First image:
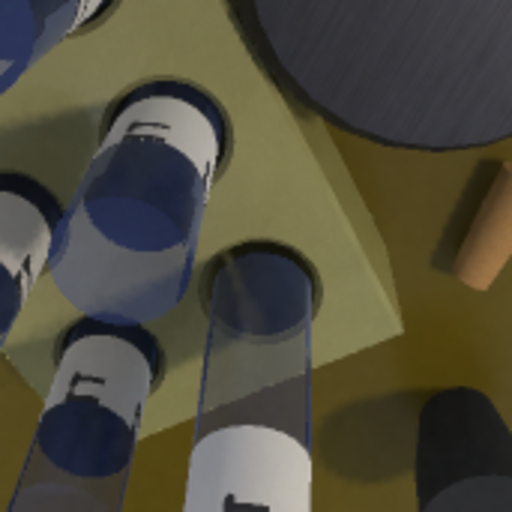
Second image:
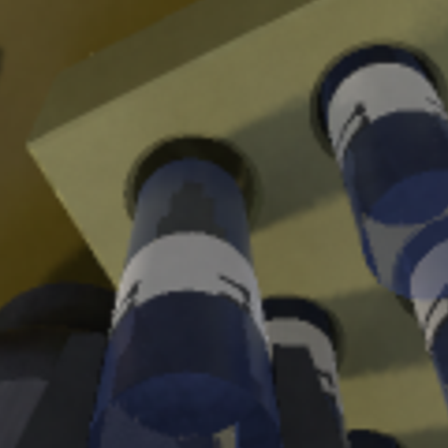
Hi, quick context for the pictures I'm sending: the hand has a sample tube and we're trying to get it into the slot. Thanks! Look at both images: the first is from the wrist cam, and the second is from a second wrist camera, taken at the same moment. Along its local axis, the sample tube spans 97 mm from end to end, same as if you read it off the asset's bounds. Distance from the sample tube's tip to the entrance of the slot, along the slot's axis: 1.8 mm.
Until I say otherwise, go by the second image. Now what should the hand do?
Swing the sample tube's back end 10° to the far side, pivoting on its leading end. Move the sample tube 2 mm to the near side. Then guide it straight in.
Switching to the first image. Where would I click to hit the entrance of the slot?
[260, 293]
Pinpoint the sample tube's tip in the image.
[262, 288]
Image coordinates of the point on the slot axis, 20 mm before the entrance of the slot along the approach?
[257, 343]
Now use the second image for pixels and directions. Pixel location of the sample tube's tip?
[190, 210]
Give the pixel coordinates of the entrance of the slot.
[193, 196]
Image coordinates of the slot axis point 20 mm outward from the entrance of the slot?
[191, 243]
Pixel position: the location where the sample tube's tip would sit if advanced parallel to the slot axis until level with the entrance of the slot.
[191, 206]
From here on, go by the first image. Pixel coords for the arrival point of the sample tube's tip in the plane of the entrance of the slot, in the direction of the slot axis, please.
[262, 284]
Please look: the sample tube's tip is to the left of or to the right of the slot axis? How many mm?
0 mm
